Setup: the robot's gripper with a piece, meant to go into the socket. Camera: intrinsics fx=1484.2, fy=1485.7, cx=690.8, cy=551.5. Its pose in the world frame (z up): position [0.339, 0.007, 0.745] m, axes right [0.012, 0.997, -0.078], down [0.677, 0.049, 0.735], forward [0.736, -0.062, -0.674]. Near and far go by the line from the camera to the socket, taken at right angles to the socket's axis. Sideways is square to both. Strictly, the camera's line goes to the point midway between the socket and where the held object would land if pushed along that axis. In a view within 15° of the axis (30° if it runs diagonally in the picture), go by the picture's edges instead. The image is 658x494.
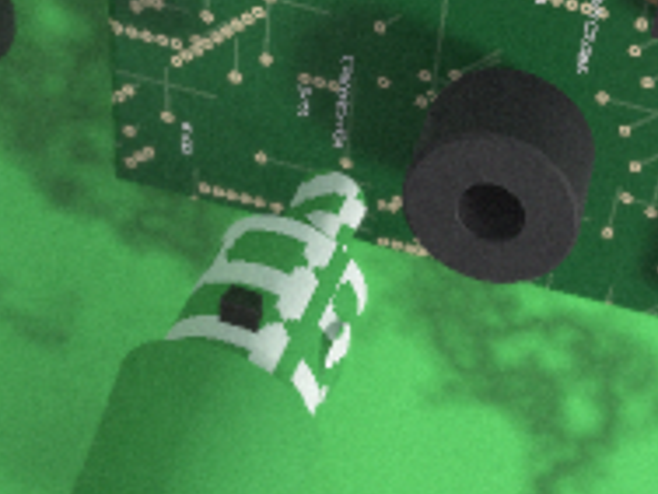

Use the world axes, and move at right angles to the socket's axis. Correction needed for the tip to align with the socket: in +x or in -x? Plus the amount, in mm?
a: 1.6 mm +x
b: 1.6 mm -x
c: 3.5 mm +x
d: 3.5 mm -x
c

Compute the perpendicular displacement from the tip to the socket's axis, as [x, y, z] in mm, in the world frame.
[3.5, 11.0, 0.0]

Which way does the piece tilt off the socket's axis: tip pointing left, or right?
Right

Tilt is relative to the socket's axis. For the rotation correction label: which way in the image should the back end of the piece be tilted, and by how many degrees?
Right, 4.2°

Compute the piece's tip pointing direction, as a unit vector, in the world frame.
[-0.12, 0.13, -0.98]

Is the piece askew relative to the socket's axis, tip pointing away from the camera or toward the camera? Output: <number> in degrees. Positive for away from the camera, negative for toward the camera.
-9.5

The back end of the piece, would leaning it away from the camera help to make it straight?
No

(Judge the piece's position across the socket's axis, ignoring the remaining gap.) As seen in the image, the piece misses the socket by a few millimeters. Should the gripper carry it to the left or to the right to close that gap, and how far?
To the right, 11.4 mm

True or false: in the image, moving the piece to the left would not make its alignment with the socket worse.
False

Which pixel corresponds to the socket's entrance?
(490, 213)

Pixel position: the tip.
(335, 193)

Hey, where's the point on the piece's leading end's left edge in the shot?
(304, 179)

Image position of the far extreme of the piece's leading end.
(329, 215)

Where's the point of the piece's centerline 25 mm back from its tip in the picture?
(205, 443)

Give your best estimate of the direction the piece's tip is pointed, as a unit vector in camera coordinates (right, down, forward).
[0.21, -0.80, 0.57]

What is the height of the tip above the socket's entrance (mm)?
3.2 mm

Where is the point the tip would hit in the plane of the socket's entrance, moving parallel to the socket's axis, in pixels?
(345, 170)

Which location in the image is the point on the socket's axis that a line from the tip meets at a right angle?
(483, 237)

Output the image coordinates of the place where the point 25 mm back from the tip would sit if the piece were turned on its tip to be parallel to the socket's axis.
(242, 415)
